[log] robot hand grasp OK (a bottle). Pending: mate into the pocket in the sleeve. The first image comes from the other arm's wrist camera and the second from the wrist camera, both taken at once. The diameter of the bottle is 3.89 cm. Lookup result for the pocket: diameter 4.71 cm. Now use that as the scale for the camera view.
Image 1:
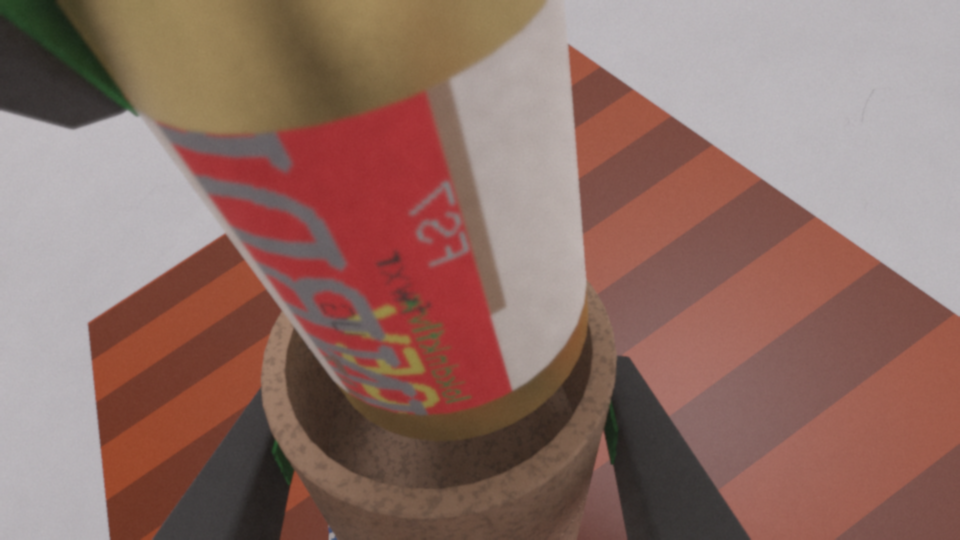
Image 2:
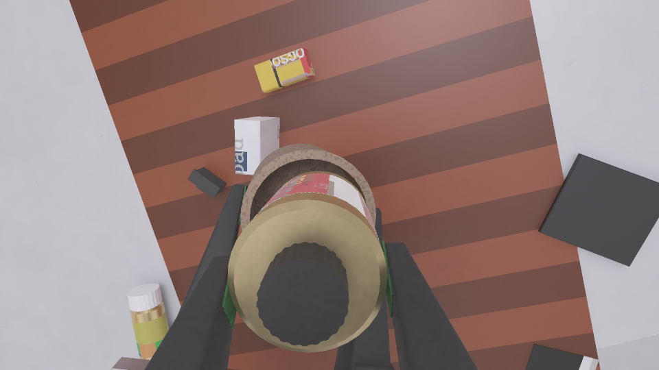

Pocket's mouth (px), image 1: (439, 339)
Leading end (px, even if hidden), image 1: (459, 325)
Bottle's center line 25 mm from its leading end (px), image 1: (416, 207)
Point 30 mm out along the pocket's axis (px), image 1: (417, 189)
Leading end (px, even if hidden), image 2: (318, 219)
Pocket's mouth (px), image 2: (309, 217)
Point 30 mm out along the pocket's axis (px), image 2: (317, 237)
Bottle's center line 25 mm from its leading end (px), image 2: (315, 236)
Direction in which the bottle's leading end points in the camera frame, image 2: [0.00, -0.14, 0.99]
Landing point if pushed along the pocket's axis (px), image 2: (318, 217)
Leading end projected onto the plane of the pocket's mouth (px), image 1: (460, 335)
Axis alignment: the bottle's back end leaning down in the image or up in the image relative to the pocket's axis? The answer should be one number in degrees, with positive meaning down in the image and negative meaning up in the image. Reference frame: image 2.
0.4
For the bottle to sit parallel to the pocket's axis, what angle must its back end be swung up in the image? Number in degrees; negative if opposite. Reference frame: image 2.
0.4
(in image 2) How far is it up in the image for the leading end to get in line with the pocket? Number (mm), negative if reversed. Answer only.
0
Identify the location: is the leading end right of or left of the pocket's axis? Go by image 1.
Right
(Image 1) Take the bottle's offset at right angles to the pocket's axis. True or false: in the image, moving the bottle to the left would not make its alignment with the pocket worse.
True
